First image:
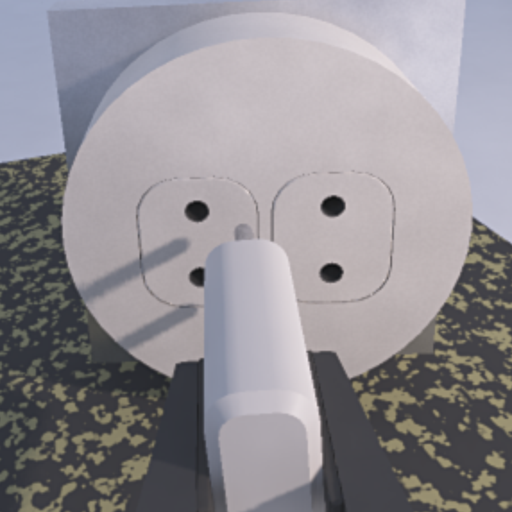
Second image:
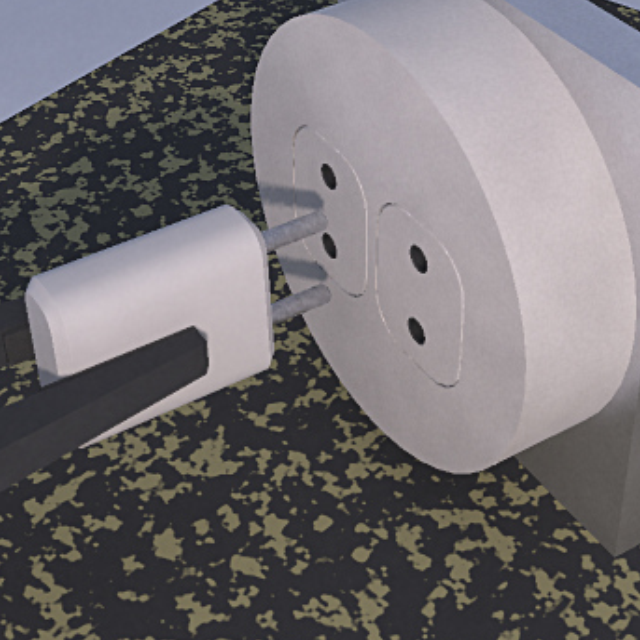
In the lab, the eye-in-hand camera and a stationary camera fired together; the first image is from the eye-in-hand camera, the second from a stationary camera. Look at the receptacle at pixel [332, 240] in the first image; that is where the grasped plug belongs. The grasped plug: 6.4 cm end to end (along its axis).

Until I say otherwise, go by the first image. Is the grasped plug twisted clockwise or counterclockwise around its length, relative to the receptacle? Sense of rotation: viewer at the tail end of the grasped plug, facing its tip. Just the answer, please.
Counterclockwise

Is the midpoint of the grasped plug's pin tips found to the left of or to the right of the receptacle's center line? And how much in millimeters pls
21.5 mm left

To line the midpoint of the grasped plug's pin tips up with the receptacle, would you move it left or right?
Right

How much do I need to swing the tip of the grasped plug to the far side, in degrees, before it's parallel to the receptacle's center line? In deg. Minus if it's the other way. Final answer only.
0

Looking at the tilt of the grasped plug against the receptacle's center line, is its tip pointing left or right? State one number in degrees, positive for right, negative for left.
0
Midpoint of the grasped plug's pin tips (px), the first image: (246, 265)
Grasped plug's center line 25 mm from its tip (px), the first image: (252, 333)
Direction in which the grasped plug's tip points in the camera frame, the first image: [0.02, -0.37, 0.93]
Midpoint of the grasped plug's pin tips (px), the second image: (325, 256)
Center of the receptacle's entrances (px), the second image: (417, 295)
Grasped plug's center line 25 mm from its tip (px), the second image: (221, 297)
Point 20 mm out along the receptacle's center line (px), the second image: (333, 331)
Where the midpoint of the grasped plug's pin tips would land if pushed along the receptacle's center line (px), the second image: (358, 243)
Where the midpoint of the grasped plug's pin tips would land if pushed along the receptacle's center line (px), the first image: (244, 247)
